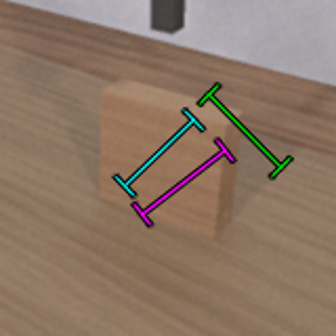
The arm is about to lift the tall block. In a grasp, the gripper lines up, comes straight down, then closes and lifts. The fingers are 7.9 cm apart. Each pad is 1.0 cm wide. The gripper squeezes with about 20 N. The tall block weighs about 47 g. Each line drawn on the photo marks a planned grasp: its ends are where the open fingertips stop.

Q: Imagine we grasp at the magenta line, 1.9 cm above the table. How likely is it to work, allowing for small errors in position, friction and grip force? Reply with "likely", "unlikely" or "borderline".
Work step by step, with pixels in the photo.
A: Open fingertips: (142, 214) and (225, 150)
Way in: clear.
The fingers overlap it by 4.2 cm from their tips.
Width at the pads: 1.9 cm
Once gripped, the pads press on it head-on.
Weight: about 47 g
Center of mass: (167, 156), 1.0 cm horizontally from the middle of where it's gripped
The pads can hold that.
Answer: likely
